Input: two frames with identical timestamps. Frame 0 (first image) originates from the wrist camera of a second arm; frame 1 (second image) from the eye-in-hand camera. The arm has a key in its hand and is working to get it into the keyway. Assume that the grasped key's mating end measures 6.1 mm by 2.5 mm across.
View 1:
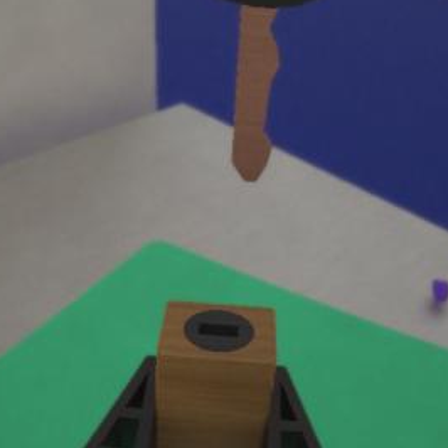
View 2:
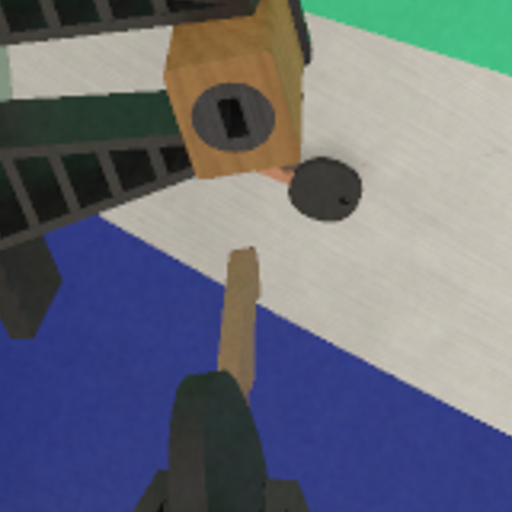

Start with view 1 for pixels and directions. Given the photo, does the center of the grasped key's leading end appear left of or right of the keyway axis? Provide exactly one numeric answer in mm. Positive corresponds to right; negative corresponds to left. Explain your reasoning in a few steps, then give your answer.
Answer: Leading end at [249, 178], keyway at [218, 330]
Gap along the axis ≈ 27.4 mm
Pushed straight in, it lands at [236, 322]
Its miss has a component of 16.7 px right
Scale that way ≈ 5.84 px/mm
Offset = 16.7 / 5.84 = 2.9 mm
Final answer: 2.9

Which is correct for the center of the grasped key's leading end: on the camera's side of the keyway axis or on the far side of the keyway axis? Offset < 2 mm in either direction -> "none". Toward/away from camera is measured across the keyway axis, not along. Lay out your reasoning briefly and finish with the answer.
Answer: View 1: leading end at [249, 178], keyway at [218, 330]
View 2: leading end at [246, 253], keyway at [233, 118]
Let g be the gap along the axis, d the offset away from view 1's camera, and s the offset to the right in view 1
s ≈ 2.9 mm
In view 1 it looks 23.5 mm out along the axis: 0.8 g + 0.6 d - 0.01 s = 23.5
In view 2 it looks 3.5 mm across the axis (right is positive): 0.95 d + 0.32 s = 3.5
Solving: g = 27.4 mm, d = 2.7 mm
Final answer: Far side

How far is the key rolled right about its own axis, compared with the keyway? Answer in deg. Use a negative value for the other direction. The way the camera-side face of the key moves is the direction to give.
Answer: 1
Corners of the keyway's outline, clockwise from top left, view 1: [199, 323], [239, 326], [238, 337], [198, 334]
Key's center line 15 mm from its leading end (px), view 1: [257, 84]
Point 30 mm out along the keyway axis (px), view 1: [231, 168]
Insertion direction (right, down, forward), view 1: [-0.04, 0.94, 0.33]
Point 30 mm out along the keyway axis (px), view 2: [218, 252]
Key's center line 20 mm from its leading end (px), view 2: [237, 365]
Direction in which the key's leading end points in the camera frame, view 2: [0.08, -0.47, 0.88]
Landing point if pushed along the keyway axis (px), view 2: [256, 131]

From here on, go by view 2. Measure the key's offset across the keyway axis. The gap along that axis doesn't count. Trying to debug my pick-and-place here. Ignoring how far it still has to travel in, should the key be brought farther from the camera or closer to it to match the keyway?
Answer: Closer

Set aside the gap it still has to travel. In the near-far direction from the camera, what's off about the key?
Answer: It's too far from the camera.

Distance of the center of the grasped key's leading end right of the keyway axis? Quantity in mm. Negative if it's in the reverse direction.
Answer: 3.5

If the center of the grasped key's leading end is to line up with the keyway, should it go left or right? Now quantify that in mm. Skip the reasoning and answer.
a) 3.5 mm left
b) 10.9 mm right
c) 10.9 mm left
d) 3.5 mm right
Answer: a
